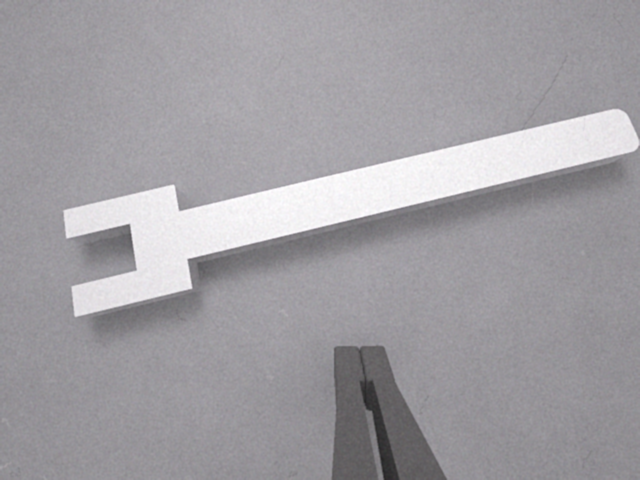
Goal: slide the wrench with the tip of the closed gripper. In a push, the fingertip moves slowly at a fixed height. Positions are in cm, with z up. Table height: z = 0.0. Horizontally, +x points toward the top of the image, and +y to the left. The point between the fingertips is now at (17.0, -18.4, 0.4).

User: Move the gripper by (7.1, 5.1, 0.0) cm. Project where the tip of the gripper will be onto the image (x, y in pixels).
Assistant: (198, 132)

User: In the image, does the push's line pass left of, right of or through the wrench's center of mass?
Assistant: Left of it

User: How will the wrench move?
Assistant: It slides, and turns clockwise by about 25° (seen from above).
